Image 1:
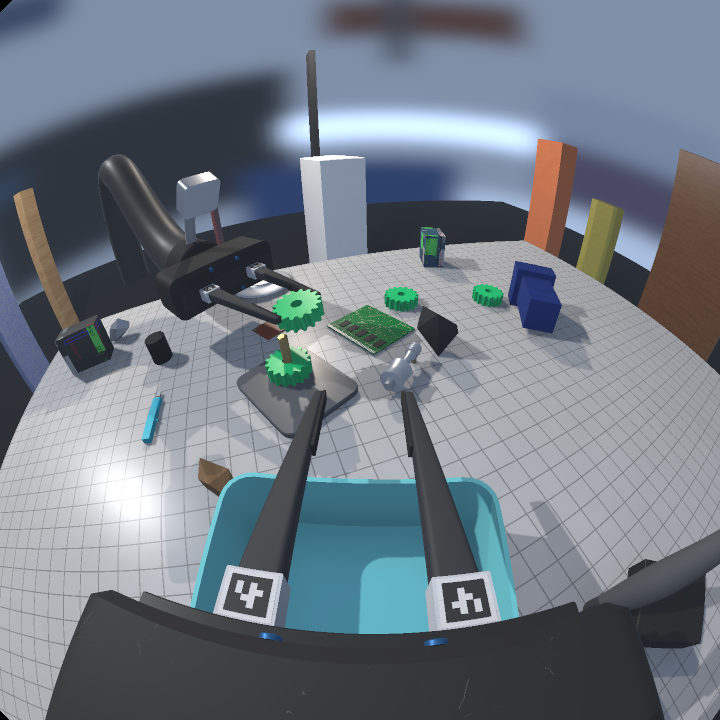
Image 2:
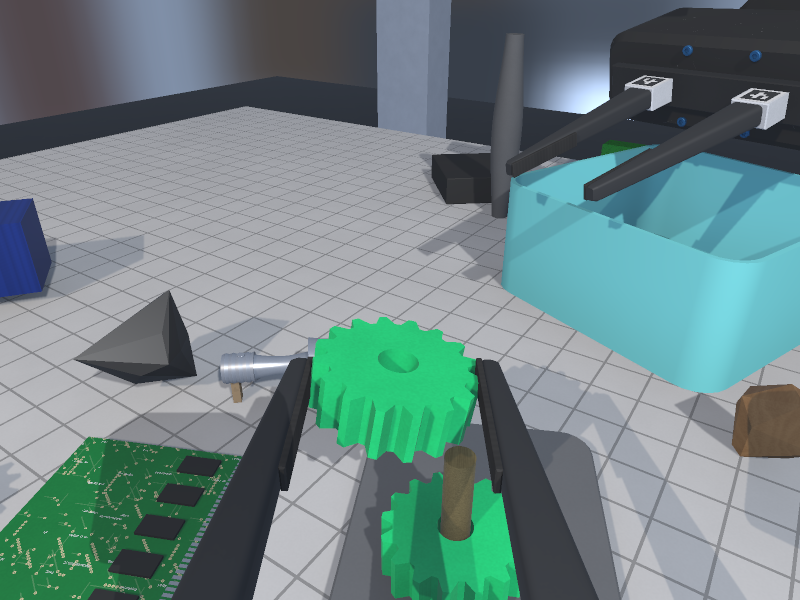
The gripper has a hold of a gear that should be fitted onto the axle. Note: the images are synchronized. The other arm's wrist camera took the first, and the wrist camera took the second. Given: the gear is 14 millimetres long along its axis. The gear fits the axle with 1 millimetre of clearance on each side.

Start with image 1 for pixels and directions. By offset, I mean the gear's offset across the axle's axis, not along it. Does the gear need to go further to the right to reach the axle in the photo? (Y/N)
N

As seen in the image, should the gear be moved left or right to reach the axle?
Left

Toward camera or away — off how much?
7 mm away from the camera.

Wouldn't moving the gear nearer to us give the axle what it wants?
Yes

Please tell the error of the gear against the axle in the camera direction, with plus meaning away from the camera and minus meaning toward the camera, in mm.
+7 mm

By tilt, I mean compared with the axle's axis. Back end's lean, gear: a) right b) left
b

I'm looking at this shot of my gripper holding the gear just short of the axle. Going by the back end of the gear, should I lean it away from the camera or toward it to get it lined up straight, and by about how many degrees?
Away from the camera, 6°

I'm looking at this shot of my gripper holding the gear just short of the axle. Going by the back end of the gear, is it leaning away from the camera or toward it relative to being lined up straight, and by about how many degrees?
Toward the camera, 6°
